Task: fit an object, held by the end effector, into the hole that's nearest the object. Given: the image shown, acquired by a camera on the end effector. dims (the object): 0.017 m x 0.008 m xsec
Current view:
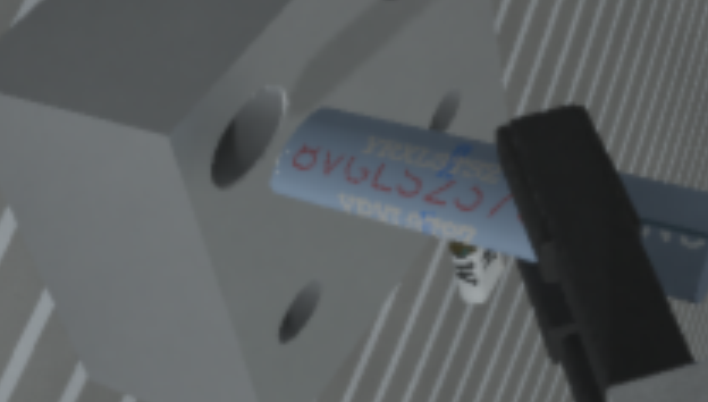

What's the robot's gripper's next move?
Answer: It's lined up and straight, so slide it straight in.
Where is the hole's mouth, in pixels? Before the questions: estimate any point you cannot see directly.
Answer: (250, 136)
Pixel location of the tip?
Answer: (303, 149)
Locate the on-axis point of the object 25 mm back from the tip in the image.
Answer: (460, 187)
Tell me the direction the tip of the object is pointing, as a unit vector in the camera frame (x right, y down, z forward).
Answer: [-0.74, -0.18, 0.64]
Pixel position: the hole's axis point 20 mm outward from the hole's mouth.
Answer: (368, 165)
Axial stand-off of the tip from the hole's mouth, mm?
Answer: 9.2 mm
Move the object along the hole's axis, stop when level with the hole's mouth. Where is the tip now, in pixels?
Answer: (250, 136)
